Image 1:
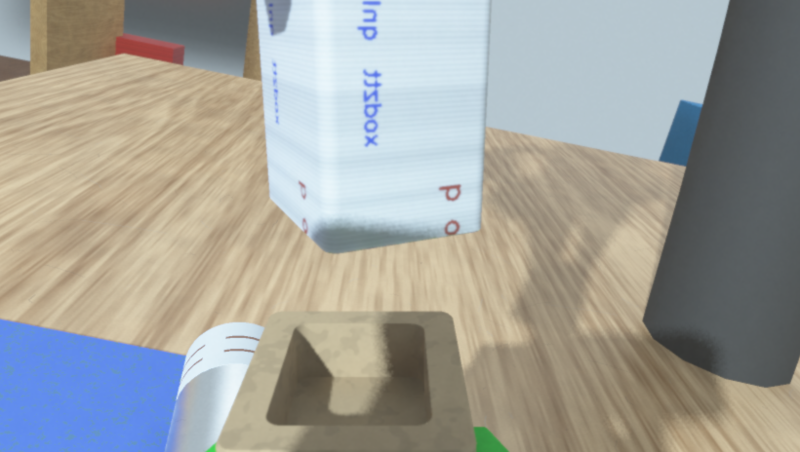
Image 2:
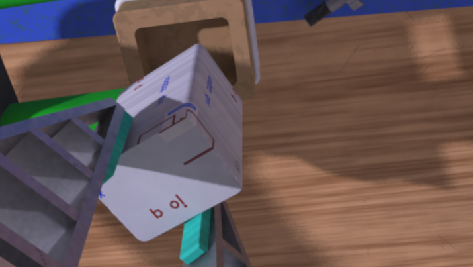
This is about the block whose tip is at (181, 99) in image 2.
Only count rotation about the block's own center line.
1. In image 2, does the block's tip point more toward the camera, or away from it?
Away

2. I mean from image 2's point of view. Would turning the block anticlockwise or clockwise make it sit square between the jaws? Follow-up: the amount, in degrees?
Anticlockwise, 10°

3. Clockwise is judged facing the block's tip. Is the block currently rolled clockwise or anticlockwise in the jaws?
Anticlockwise
